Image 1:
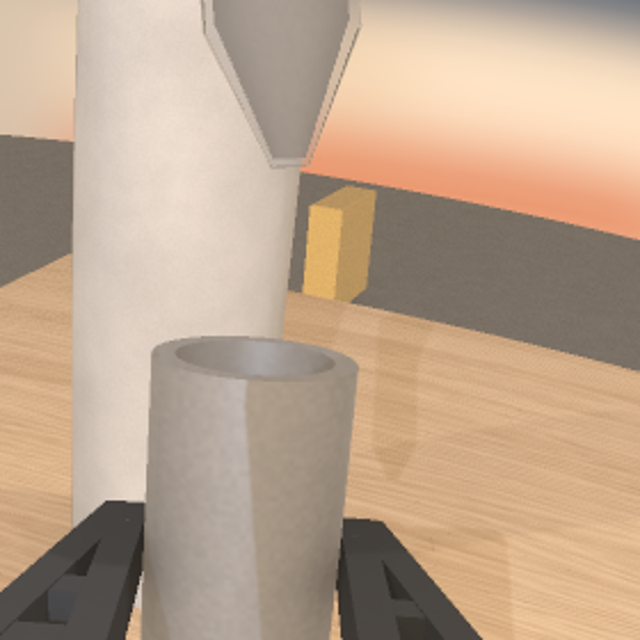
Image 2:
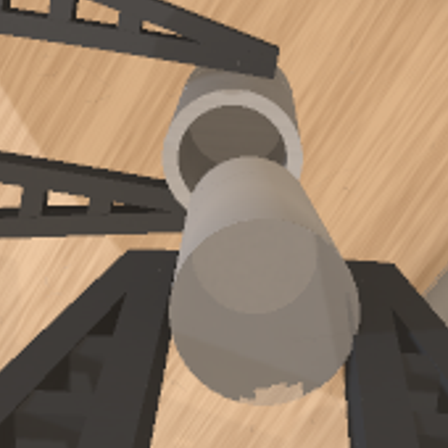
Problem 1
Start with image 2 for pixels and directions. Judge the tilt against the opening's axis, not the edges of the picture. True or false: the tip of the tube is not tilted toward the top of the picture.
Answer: True

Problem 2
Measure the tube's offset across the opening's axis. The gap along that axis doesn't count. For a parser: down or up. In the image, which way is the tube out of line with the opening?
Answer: down

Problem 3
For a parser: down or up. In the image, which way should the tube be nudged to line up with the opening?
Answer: up

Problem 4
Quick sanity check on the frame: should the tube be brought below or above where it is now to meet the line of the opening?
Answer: Above

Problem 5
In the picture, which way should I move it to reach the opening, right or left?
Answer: left

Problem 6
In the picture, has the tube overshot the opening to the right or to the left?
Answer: It has overshot to the right.

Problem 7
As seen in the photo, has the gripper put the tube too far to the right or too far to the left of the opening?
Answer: It has put it too far to the right.
